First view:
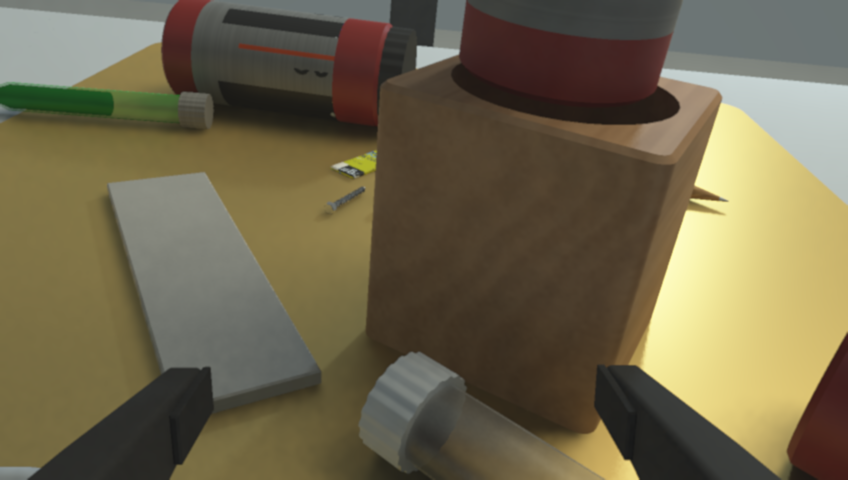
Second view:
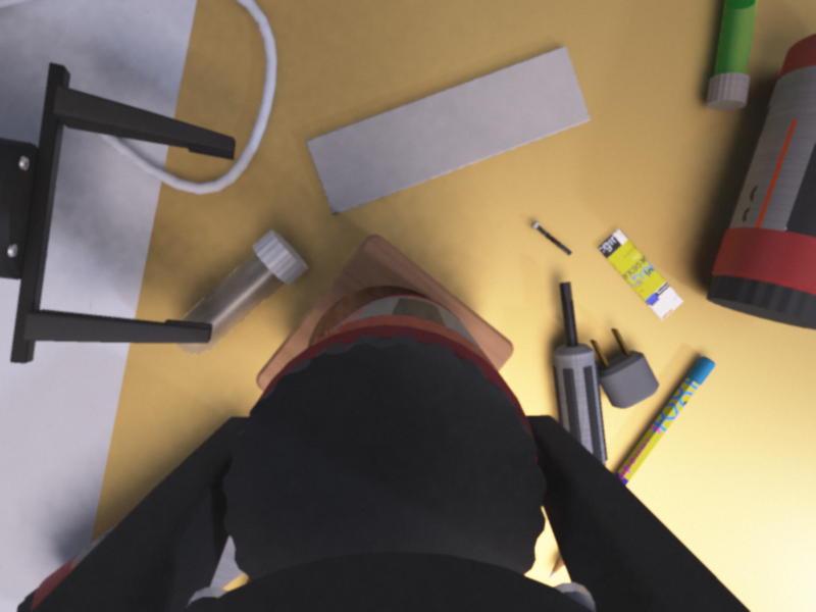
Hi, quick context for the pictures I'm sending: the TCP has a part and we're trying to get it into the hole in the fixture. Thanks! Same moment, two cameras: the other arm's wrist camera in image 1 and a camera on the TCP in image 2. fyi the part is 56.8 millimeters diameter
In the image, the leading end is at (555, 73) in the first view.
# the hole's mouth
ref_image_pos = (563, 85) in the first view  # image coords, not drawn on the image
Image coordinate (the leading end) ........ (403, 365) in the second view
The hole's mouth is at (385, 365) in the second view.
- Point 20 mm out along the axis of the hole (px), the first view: (578, 12)
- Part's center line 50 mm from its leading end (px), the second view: (399, 393)
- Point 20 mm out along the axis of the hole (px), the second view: (385, 375)
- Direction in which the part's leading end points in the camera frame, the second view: [0.02, -0.07, 1.00]
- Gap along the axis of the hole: 1 mm
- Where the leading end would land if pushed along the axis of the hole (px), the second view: (403, 364)
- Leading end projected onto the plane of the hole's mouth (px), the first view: (554, 78)

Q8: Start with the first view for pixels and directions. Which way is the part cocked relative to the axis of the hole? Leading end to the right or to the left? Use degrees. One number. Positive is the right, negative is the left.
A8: -1

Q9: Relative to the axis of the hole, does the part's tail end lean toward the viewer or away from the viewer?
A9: Toward

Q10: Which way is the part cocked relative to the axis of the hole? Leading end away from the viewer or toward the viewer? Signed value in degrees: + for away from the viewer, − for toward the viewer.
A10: 2

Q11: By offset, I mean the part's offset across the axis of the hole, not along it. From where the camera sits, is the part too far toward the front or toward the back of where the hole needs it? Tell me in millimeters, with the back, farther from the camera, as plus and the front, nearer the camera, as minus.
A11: +6 mm

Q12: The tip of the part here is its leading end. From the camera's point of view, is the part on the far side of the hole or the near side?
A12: The far side

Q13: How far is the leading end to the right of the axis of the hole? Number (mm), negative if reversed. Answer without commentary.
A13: -3

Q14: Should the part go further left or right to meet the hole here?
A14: right
